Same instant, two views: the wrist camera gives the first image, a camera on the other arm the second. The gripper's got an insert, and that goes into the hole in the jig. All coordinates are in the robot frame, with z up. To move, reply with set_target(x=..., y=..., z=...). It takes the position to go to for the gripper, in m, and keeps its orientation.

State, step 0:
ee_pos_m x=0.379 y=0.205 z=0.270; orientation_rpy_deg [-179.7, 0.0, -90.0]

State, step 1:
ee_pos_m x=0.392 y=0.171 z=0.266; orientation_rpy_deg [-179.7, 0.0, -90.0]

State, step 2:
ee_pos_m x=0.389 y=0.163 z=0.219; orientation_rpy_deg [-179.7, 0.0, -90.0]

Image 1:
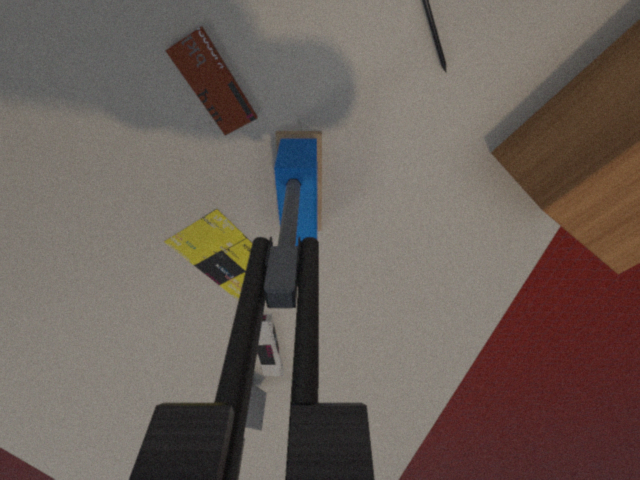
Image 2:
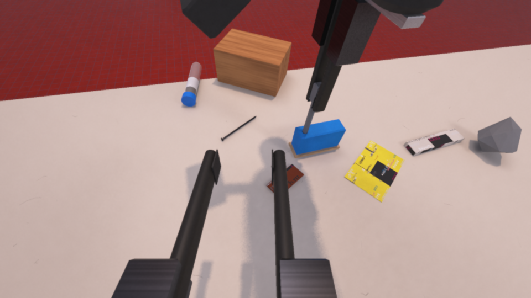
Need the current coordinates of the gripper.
x=0.389 y=0.163 z=0.219
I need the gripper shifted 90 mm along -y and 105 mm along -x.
set_target(x=0.284, y=0.073, z=0.219)
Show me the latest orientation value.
[-179.7, 0.0, -90.0]
